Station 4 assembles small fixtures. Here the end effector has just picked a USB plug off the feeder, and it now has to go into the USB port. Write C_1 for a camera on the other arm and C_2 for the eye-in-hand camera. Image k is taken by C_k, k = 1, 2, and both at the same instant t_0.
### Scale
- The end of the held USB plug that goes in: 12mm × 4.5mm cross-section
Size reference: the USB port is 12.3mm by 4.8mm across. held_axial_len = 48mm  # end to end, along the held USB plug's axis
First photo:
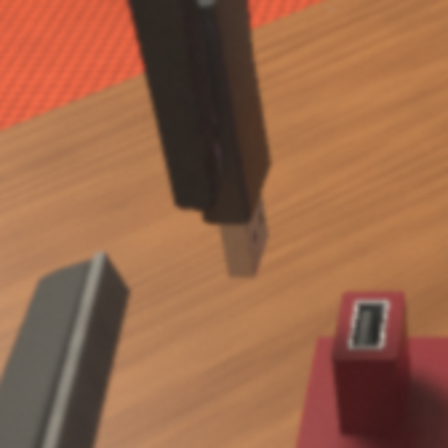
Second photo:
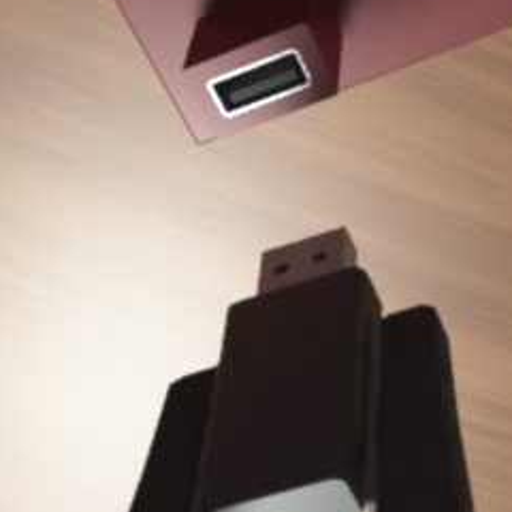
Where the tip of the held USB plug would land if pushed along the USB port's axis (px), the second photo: x=315, y=198
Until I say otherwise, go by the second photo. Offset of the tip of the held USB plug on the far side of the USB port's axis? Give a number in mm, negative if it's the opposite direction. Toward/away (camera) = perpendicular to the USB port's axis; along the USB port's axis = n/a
16.0
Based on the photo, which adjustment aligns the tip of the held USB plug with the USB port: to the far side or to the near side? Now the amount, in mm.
16.0 mm to the near side
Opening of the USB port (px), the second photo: x=259, y=83
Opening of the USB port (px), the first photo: x=368, y=324
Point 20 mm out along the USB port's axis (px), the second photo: x=245, y=159
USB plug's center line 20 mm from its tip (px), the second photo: x=301, y=346
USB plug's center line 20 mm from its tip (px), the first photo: x=230, y=150
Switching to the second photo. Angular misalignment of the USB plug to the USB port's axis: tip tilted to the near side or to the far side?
Near side
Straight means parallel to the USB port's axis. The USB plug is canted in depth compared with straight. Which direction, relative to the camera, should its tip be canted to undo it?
Away from the camera
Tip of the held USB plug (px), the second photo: x=309, y=251
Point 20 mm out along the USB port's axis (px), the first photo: x=359, y=224
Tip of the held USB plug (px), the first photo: x=249, y=256
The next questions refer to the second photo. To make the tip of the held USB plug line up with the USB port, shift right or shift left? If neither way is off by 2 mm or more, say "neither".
Left
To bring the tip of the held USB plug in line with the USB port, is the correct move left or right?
Left
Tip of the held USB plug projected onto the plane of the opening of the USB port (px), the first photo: x=258, y=322
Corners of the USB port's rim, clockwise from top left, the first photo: x=358, y=302, x=386, y=302, x=379, y=347, x=350, y=347
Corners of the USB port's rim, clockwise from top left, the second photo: x=209, y=84, x=294, y=50, x=309, y=82, x=226, y=114
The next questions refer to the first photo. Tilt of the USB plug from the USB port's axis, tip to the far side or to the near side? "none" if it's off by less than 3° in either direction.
none
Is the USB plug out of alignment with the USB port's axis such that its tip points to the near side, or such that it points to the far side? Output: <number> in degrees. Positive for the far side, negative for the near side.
-1
